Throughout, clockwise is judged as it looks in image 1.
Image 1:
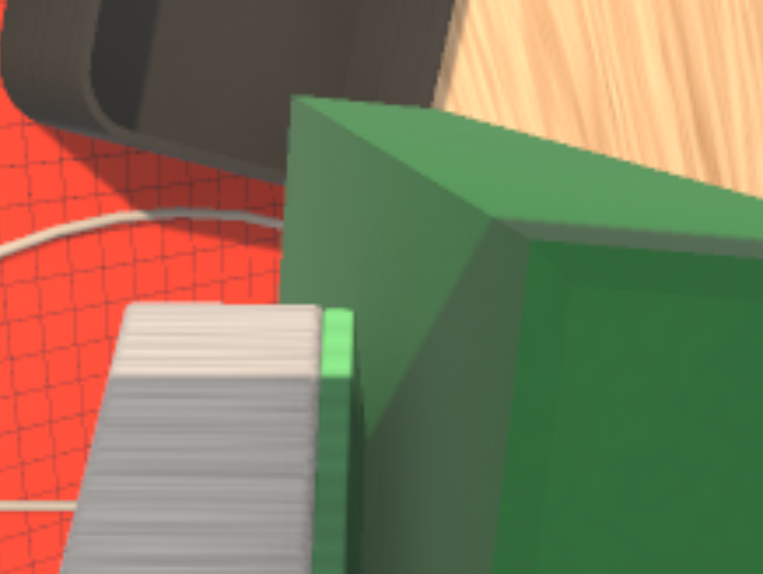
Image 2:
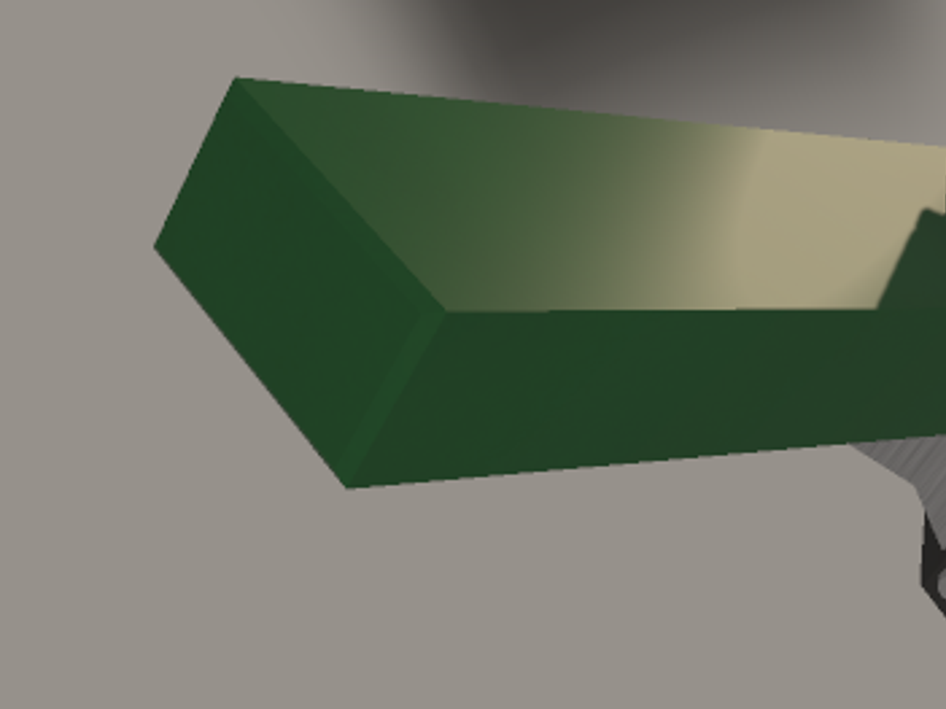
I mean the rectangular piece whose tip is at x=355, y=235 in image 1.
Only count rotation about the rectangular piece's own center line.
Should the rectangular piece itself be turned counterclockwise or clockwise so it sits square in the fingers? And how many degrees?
counterclockwise, 5°

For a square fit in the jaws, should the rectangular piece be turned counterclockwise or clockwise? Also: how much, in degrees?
counterclockwise, 5°
